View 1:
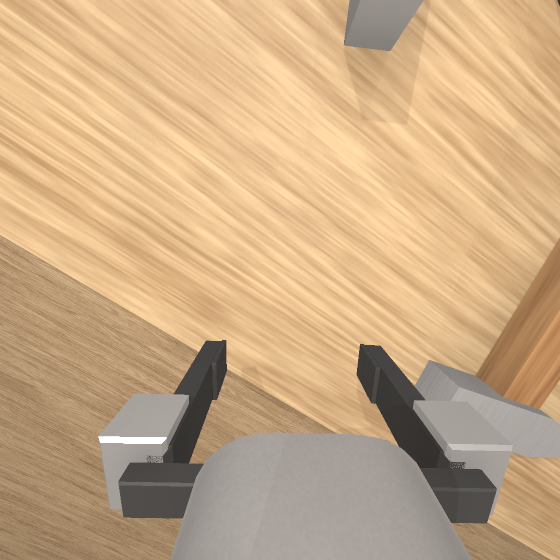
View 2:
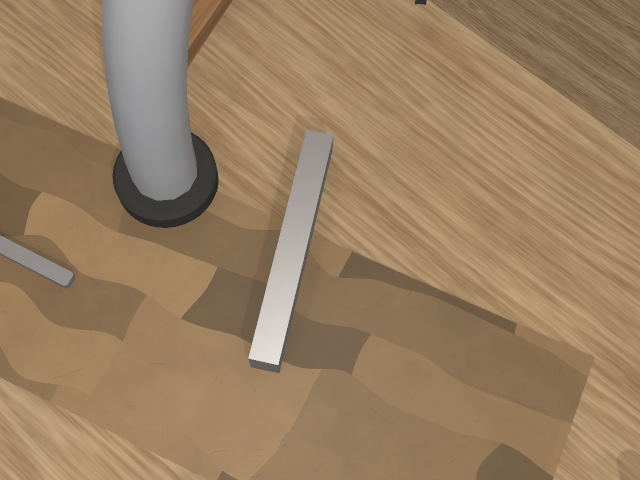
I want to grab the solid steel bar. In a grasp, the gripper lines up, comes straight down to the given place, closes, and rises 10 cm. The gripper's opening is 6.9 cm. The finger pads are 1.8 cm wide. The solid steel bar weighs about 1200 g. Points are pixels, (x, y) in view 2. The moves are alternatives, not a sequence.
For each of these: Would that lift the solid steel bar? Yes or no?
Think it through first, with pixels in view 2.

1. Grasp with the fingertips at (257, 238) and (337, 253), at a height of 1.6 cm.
Way in: clear.
The fingers overlap it by 1.6 cm from their tips.
Width at the pads: 2.3 cm
Once gripped, the pads press on it head-on.
Weight: about 1200 g
Center of mass: (293, 247), 0.2 cm horizontally from the middle of where it's gripped
The pads can hold that.
Answer: Yes

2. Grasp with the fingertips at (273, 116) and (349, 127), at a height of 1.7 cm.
Way in: clear.
Between the pads: nothing. They close 0.7 cm to the side of it.
Answer: No

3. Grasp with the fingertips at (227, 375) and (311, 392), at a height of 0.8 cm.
Way in: clear.
Between the pads: nothing. They close 0.2 cm to the side of it.
Answer: No
